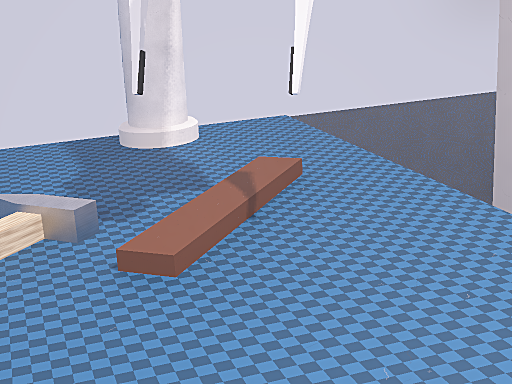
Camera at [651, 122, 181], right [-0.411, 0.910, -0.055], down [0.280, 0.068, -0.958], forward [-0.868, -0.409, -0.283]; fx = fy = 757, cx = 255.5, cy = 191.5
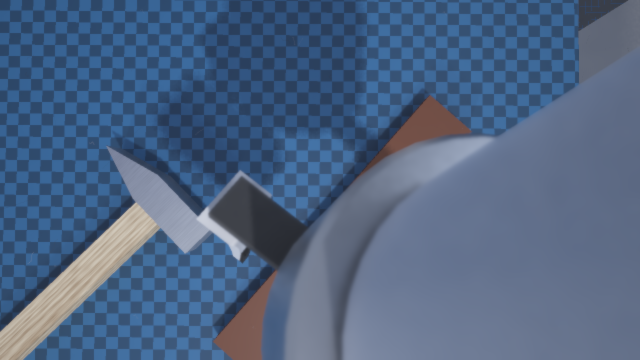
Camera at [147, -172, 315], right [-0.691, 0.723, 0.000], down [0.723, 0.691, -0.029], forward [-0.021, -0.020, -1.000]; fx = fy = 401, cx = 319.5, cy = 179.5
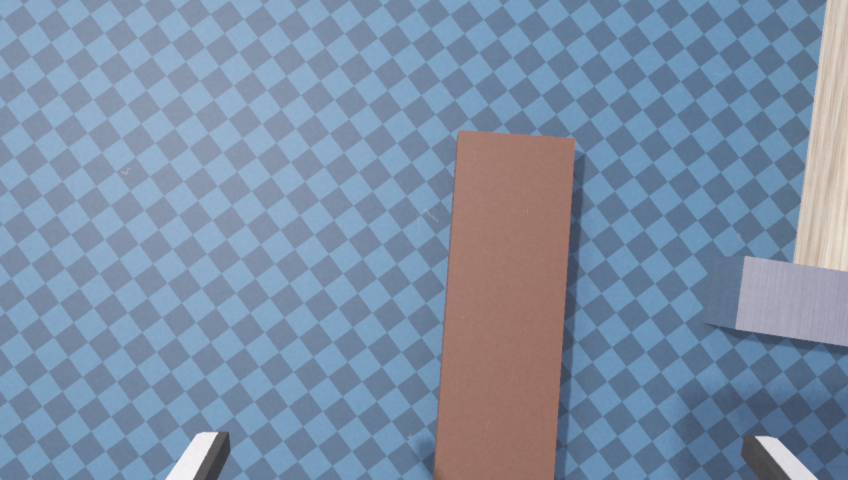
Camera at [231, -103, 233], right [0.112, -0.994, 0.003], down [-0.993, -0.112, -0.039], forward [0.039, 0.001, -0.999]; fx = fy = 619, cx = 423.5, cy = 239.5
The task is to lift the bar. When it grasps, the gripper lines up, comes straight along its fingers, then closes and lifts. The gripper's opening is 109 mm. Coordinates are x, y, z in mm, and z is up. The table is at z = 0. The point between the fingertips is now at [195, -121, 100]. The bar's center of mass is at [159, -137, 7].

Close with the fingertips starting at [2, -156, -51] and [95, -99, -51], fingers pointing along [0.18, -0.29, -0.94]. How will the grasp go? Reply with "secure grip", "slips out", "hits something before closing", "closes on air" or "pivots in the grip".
hits something before closing
